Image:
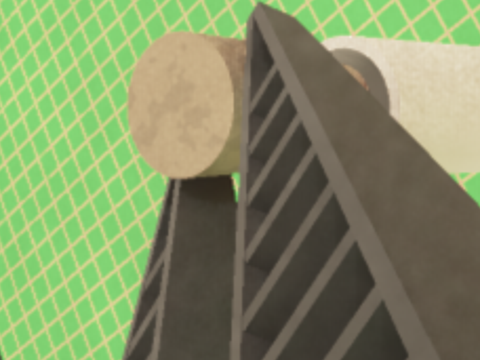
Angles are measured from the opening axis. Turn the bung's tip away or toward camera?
toward

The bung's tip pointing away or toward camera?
away
